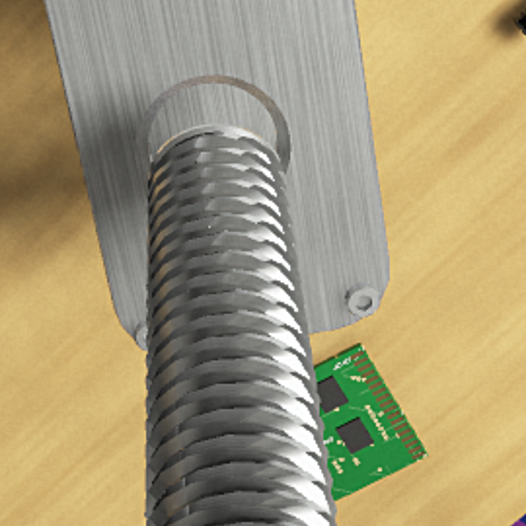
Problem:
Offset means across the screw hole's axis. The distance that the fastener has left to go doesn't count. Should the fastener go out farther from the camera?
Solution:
Yes
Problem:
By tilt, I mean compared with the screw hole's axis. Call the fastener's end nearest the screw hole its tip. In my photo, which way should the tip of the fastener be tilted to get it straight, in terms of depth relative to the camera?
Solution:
Away from the camera
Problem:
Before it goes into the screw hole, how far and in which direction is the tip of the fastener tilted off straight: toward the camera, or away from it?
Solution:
15° toward the camera
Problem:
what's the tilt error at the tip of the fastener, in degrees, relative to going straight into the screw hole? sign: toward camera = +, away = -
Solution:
+15°
